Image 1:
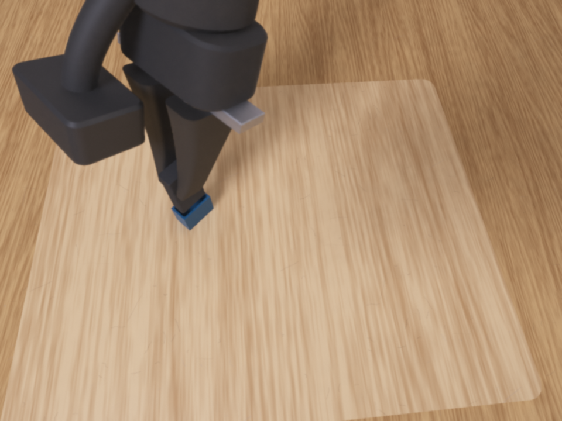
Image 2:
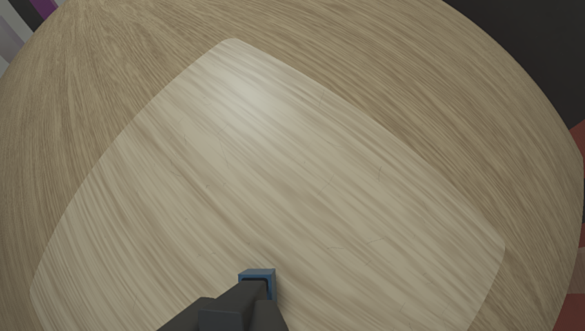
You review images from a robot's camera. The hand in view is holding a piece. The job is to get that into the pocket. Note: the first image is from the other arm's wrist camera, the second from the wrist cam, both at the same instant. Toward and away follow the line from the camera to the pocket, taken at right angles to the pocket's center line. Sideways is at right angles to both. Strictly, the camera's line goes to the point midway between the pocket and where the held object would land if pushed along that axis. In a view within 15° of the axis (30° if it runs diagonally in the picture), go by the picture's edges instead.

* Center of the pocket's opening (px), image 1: (190, 202)
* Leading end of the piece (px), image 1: (189, 199)
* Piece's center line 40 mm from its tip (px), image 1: (177, 169)
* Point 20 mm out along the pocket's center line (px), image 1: (184, 189)
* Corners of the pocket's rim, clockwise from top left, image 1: (173, 207), (196, 187), (207, 196), (184, 217)
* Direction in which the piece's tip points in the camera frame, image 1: [-0.03, 0.42, 0.91]
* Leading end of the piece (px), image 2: (254, 306)
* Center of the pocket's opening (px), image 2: (255, 303)
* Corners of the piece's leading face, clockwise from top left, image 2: (239, 280), (265, 280), (269, 330), (243, 329)
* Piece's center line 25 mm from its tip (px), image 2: (239, 328)
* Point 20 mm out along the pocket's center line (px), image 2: (245, 318)
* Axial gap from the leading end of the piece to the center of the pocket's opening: 4 mm
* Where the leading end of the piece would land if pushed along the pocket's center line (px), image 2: (255, 303)
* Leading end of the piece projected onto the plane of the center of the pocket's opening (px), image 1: (190, 201)
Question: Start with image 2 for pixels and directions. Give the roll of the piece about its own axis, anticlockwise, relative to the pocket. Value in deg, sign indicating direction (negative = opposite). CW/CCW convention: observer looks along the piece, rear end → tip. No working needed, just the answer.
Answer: 0
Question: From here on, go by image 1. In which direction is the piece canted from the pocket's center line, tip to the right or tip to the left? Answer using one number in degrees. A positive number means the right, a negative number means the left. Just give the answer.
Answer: 0
